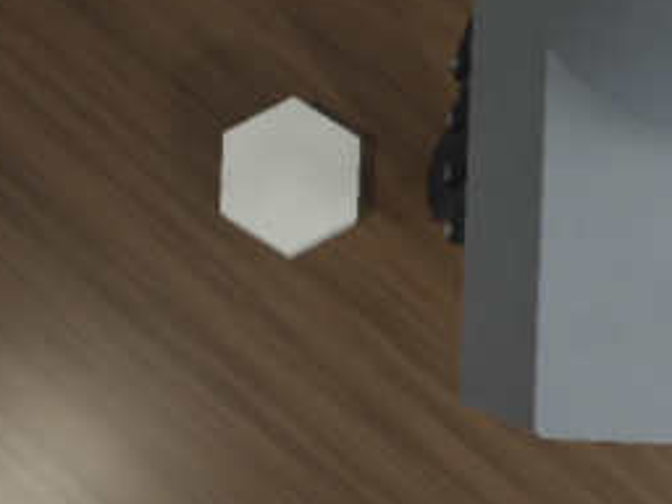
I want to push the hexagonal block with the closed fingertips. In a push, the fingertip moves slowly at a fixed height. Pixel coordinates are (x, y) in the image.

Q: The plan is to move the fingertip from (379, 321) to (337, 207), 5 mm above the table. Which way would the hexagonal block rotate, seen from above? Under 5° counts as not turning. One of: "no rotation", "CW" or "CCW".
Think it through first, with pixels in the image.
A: In the image, it goes mostly up.
The center of mass is at (291, 180).
The push's line passes right of the center of mass.
Pushing up, right of the center of mass, turns it counterclockwise.
Answer: CCW
